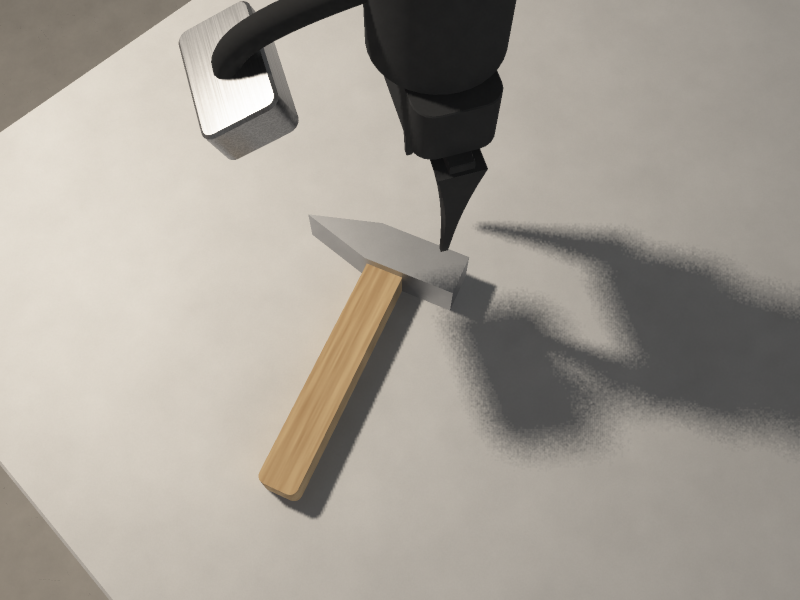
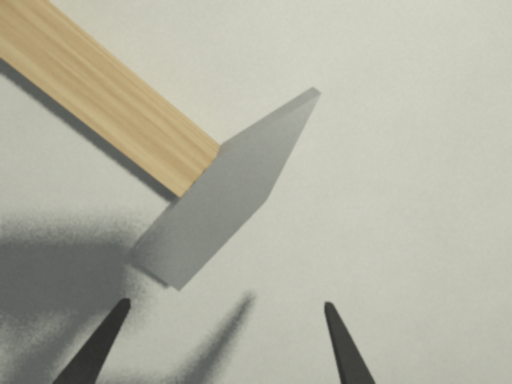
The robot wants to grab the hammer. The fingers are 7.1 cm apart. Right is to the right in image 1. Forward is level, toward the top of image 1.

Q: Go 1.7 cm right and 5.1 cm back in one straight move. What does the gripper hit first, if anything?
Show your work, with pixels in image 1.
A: Path of the gripper's tip: (425, 200) to (455, 272)
Height above the table: 7.0 cm to 7.0 cm
Nothing is in the way.
Answer: Nothing
